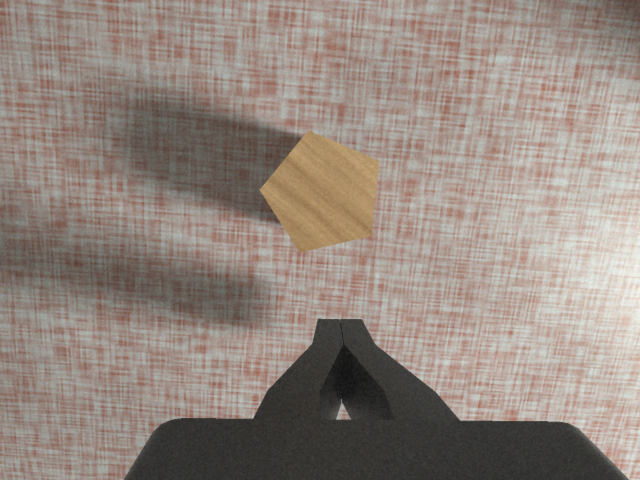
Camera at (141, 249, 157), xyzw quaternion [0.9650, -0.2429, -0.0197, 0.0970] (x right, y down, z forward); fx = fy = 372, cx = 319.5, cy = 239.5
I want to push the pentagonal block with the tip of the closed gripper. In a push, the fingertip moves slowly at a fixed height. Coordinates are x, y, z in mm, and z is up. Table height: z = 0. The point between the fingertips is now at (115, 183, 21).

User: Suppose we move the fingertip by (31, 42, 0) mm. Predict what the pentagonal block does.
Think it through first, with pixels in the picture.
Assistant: The push goes from (339, 345) to (361, 214).
In the picture, it goes mostly up.
The center of mass is at (322, 191).
The push's line passes right of the center of mass.
Pushing up, right of the center of mass, turns it counterclockwise.
Answer: It slides, and turns counterclockwise by about 20° (seen from above).
